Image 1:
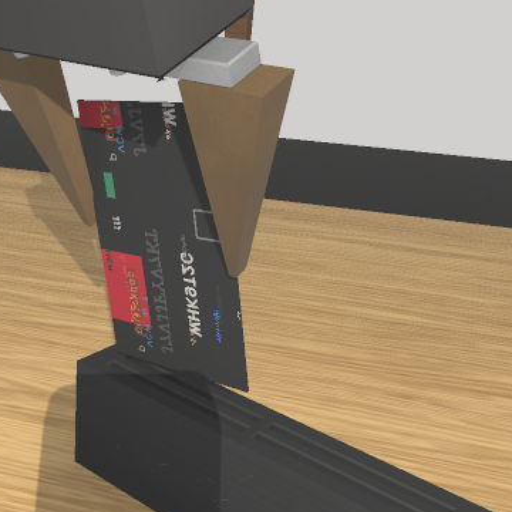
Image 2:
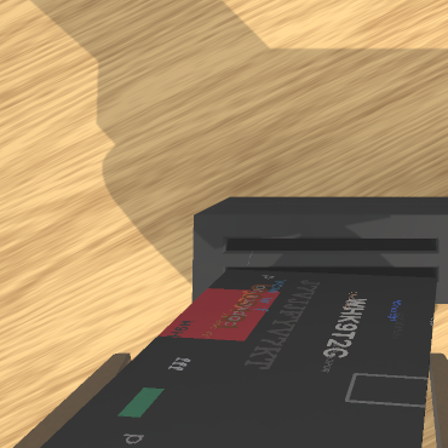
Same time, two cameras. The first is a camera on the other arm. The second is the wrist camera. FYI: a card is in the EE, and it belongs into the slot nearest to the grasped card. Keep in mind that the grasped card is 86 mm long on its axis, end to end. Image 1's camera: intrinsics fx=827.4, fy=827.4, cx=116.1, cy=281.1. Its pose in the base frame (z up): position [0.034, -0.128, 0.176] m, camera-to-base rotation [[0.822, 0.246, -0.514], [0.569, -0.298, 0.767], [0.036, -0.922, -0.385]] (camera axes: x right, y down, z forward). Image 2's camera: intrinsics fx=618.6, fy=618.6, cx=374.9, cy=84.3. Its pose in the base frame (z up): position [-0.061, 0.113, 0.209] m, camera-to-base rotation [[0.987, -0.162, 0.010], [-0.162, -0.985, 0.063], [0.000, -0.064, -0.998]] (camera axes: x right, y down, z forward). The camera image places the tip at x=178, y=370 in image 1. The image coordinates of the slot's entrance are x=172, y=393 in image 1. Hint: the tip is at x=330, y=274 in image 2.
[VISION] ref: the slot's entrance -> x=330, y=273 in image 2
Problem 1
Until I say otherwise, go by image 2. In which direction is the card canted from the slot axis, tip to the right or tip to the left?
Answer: right

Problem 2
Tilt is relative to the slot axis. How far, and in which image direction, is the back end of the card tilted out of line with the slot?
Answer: 8° to the left

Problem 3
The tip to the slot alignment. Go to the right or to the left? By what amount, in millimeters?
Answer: 0 mm

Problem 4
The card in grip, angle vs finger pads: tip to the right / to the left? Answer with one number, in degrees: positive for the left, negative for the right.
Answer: -8

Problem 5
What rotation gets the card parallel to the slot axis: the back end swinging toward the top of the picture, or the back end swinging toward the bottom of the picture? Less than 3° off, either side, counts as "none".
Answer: up

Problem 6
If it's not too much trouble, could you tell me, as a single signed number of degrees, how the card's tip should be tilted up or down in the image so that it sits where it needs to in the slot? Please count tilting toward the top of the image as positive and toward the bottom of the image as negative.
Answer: -7°

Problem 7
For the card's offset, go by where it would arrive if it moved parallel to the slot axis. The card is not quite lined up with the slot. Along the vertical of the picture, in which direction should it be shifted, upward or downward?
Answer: Downward

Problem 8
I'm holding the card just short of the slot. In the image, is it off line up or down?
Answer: up
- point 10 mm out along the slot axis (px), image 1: x=174, y=365
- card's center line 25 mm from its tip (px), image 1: x=169, y=299
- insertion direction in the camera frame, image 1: [-0.04, 0.92, 0.38]
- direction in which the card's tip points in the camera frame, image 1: [0.14, 0.92, 0.37]
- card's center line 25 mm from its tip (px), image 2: x=306, y=317
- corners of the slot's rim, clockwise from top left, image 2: x=224, y=267, x=436, y=267, x=436, y=279, x=224, y=279
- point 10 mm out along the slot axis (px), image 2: x=327, y=283
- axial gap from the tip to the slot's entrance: 8 mm
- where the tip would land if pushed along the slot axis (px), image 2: x=332, y=267
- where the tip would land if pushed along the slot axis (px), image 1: x=177, y=391
